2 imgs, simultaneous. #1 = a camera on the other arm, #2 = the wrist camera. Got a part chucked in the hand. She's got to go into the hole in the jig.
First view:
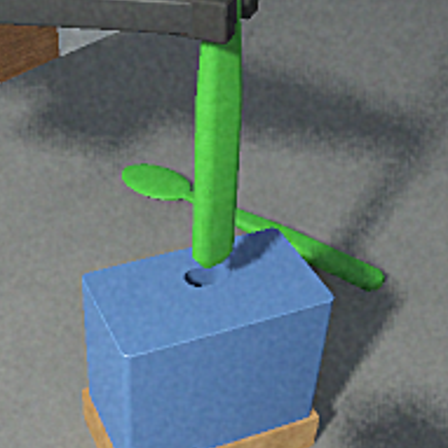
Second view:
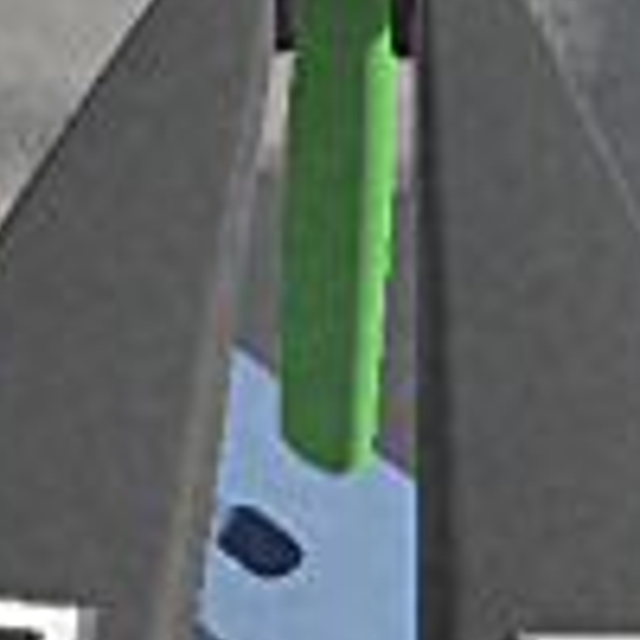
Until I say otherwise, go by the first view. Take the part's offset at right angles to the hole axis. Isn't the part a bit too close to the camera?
Yes
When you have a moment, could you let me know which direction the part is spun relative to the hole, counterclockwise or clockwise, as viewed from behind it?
Counterclockwise
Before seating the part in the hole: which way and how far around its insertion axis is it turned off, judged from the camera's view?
counterclockwise 13°
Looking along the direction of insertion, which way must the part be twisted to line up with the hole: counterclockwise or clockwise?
clockwise
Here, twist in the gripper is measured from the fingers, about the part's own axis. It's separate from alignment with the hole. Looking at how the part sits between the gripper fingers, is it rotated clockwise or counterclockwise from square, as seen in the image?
Clockwise
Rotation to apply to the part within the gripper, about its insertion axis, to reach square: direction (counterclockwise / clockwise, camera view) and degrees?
counterclockwise, 31°
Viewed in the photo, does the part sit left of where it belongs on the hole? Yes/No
No
